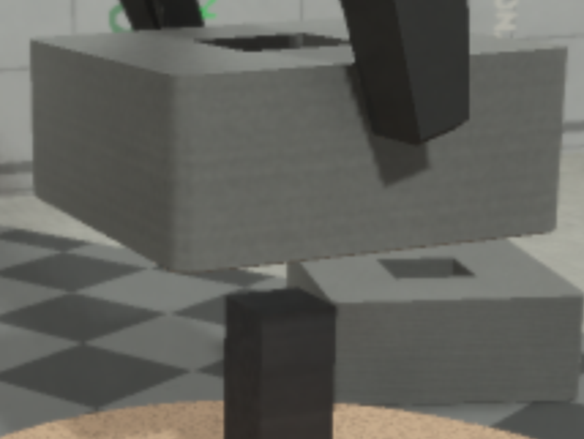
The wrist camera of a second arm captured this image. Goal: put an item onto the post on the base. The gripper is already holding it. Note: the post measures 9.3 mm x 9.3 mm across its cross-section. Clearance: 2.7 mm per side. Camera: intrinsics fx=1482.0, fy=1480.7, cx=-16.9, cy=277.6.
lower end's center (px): (274, 211)
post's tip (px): (279, 300)
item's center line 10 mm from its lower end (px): (275, 125)
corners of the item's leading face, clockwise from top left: (28, 194), (345, 164), (565, 232), (176, 276)
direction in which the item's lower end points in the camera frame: [0.03, 0.97, 0.25]
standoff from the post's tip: 10.1 mm
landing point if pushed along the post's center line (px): (272, 296)
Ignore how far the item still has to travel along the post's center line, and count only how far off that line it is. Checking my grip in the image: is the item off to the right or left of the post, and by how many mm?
Left, 0.8 mm
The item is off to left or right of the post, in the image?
Left
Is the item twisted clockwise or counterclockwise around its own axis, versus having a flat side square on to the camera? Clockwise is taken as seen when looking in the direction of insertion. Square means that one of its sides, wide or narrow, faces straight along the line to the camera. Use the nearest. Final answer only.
counterclockwise
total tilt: 0 degrees
